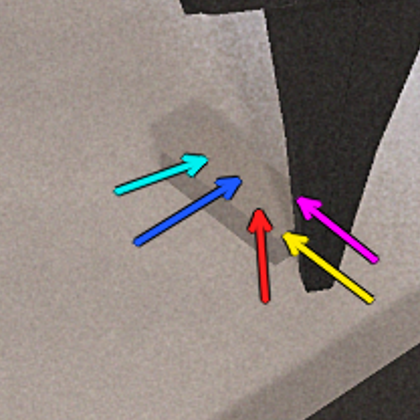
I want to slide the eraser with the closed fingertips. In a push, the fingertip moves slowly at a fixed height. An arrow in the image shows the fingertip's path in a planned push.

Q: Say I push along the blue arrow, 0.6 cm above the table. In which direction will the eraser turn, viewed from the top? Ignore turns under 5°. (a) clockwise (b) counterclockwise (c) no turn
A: a
